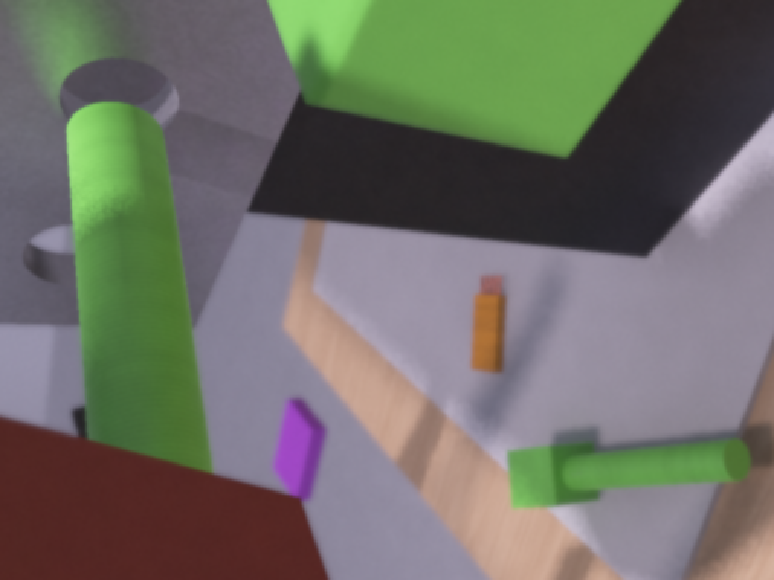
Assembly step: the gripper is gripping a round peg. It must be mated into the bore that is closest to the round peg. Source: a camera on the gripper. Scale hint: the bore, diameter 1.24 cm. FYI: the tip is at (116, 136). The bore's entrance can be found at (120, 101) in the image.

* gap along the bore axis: 2 mm

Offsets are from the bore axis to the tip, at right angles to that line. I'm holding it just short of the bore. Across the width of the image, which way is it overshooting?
To the left.

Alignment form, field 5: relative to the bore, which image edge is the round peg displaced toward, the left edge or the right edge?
Left edge
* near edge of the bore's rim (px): (111, 57)
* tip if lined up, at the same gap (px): (123, 114)

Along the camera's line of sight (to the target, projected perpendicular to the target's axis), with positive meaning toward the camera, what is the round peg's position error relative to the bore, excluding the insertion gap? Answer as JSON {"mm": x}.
{"mm": -3}

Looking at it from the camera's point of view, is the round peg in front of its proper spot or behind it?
behind
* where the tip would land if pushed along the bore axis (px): (113, 123)
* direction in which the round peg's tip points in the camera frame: [-0.34, -0.81, 0.48]

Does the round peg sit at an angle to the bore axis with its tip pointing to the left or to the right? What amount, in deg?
4° right

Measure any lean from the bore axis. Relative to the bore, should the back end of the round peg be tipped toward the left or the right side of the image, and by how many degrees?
Toward the right side, 4 degrees
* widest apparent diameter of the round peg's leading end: 98 px
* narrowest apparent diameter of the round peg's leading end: 65 px

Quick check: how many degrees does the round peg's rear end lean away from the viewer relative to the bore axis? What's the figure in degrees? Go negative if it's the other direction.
-1
